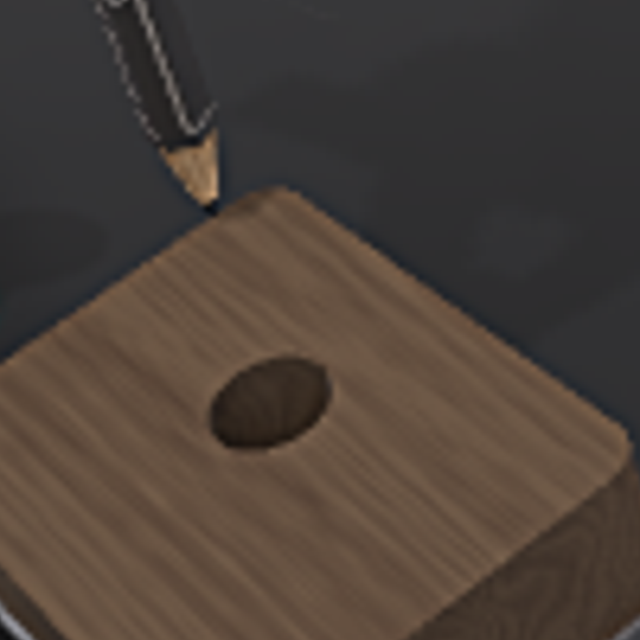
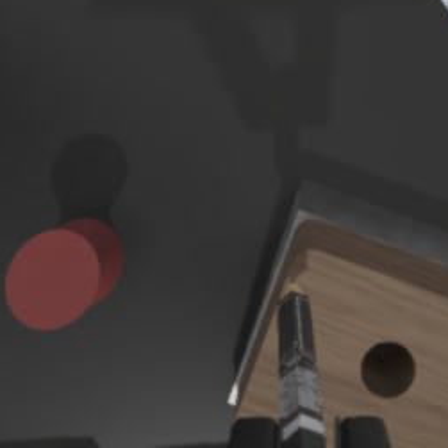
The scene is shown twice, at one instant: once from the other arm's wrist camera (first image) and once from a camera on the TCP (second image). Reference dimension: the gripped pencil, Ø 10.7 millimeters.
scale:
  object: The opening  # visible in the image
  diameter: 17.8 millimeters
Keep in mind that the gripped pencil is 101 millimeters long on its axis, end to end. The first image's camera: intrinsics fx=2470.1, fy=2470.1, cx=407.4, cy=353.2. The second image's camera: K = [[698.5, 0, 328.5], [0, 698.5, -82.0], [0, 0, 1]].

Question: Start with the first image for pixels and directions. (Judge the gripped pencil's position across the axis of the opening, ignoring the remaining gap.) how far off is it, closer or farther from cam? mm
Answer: farther, 41.7 mm

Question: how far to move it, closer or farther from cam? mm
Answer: closer, 41.7 mm

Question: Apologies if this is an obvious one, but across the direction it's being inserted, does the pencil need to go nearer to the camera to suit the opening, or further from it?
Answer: nearer

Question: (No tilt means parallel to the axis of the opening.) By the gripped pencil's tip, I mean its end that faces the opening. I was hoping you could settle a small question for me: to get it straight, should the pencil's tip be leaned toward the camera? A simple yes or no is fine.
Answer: Yes

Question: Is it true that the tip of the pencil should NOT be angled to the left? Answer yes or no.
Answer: yes
